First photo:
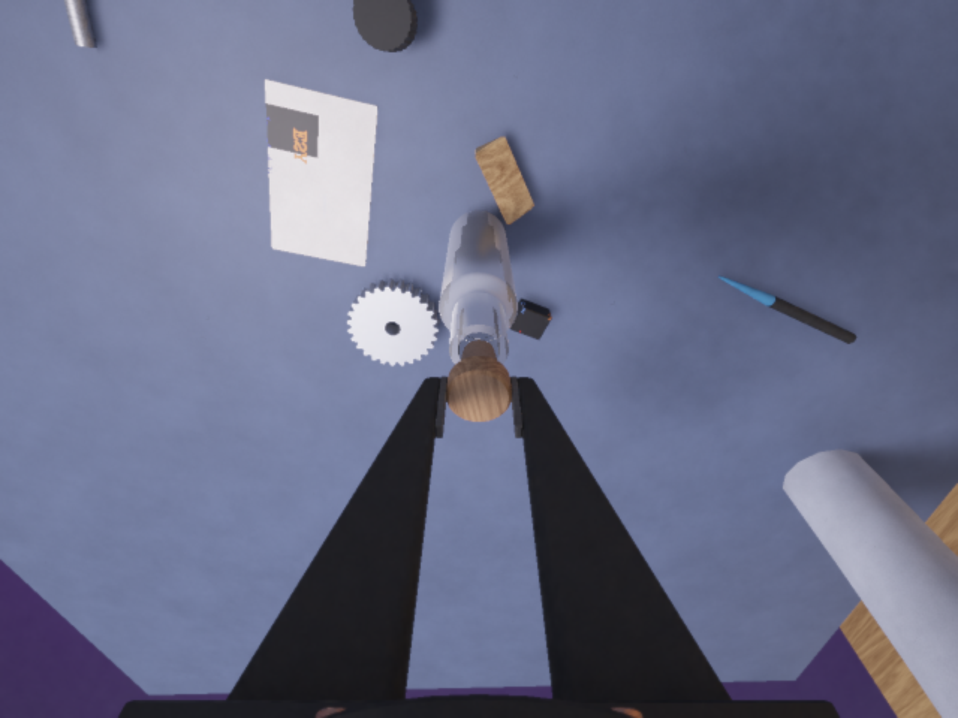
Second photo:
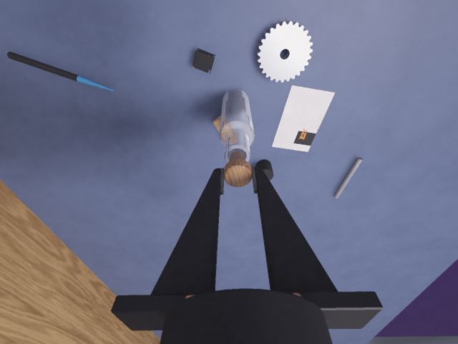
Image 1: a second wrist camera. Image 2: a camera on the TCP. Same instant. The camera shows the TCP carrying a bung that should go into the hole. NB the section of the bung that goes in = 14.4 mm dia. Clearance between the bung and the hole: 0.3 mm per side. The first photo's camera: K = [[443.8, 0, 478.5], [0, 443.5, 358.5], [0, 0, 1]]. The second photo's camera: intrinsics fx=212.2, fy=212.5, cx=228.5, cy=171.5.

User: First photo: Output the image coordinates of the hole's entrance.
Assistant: (478, 350)

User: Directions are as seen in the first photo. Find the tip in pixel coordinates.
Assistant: (479, 353)

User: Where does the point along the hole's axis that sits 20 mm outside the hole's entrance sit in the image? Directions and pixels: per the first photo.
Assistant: (479, 384)

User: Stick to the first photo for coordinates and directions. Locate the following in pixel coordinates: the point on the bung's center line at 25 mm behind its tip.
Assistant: (479, 397)

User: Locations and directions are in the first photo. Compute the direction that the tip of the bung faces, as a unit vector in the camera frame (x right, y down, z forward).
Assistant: [0.00, -0.55, 0.84]

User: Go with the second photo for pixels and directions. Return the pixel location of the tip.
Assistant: (237, 156)

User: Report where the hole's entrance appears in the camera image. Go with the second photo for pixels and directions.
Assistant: (237, 156)

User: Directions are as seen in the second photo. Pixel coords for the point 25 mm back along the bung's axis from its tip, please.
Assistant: (238, 176)

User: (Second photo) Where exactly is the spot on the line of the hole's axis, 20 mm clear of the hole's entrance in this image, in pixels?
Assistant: (237, 171)

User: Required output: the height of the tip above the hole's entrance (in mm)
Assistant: 1 mm

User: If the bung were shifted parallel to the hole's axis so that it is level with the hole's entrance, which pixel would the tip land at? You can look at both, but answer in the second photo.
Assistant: (237, 155)

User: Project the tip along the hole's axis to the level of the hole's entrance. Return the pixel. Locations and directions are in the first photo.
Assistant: (478, 351)
